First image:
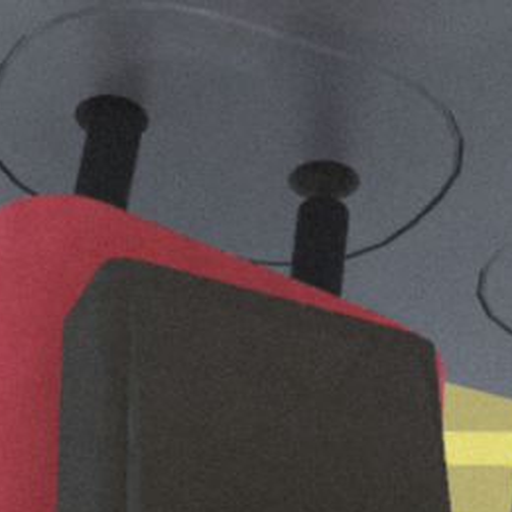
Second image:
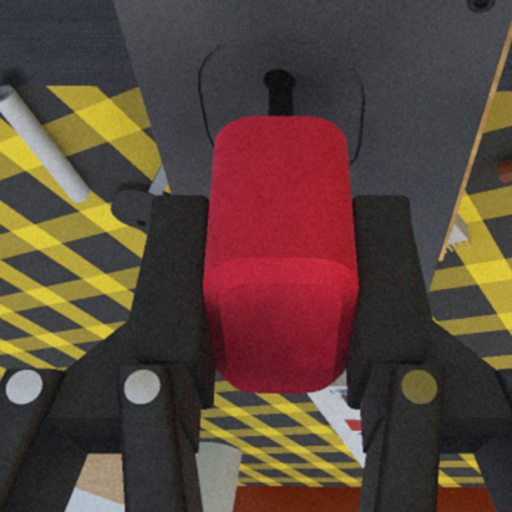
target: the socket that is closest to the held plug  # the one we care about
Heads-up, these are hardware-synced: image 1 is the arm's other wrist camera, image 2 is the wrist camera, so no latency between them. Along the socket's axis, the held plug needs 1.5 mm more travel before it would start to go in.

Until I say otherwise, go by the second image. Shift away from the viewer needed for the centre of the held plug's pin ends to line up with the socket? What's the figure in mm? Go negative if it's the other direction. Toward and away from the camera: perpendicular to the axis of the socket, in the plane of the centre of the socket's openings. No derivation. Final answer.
-0.3

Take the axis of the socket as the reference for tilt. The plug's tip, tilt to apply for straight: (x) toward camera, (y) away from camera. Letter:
x

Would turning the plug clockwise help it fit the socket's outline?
No.

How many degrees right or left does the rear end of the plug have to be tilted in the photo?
7° left.

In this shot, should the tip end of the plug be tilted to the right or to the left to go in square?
It should be tilted to the right.
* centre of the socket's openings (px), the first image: (220, 150)
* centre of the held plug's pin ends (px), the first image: (222, 166)
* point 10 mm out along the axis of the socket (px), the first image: (211, 255)
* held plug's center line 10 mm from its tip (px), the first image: (207, 259)
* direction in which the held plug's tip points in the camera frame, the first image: [0.13, -0.85, 0.51]
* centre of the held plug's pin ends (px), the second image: (280, 125)
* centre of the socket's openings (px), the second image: (281, 118)
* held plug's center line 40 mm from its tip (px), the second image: (280, 297)
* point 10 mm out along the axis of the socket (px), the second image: (274, 158)
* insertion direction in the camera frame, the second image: [0.14, -0.86, 0.49]
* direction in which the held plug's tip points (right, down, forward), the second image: [0.00, -0.81, 0.59]
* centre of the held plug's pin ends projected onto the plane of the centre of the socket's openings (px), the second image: (281, 119)
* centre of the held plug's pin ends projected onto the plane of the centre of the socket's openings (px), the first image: (223, 151)
